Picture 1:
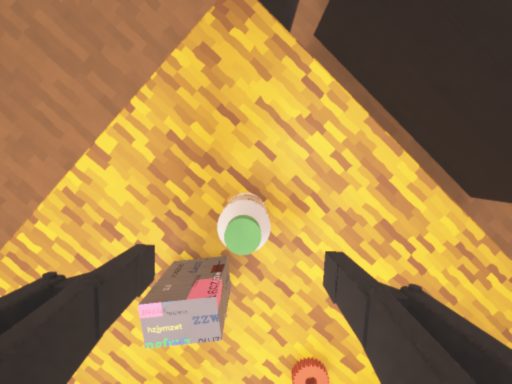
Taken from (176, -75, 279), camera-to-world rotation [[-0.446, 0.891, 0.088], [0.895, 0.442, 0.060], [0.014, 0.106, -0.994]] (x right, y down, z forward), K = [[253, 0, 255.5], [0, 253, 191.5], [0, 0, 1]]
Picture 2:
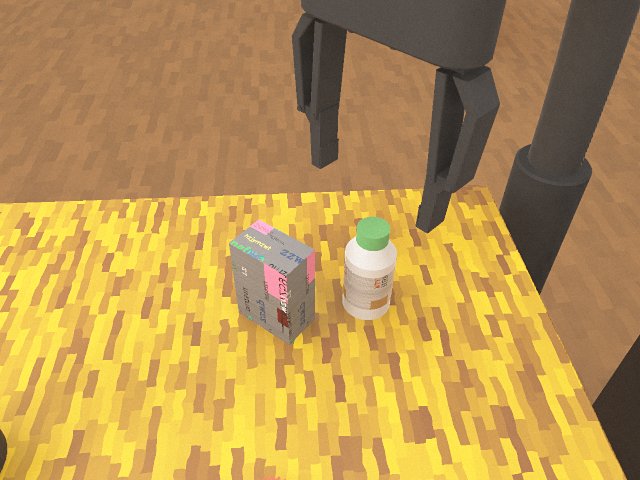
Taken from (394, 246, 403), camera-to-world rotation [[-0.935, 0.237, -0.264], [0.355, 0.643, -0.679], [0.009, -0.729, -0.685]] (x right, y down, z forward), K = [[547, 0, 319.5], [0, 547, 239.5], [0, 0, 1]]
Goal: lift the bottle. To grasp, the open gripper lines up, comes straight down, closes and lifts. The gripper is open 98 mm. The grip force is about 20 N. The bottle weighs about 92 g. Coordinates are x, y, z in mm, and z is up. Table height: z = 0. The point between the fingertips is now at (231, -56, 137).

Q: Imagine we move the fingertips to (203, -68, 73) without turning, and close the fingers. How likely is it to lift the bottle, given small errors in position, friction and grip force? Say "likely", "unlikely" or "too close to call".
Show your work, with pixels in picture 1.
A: Open fingertips: (185, 195) and (304, 199)
Their height above the table: 73 mm
Way in: clear.
The fingers overlap it by 3 mm from their tips.
They meet a corner or a slope.
That's too steep for friction to hold.
Answer: unlikely

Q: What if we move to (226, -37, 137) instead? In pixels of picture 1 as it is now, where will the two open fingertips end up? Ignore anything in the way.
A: (188, 267) and (356, 273)

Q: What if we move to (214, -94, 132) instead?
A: (110, 205) and (278, 212)
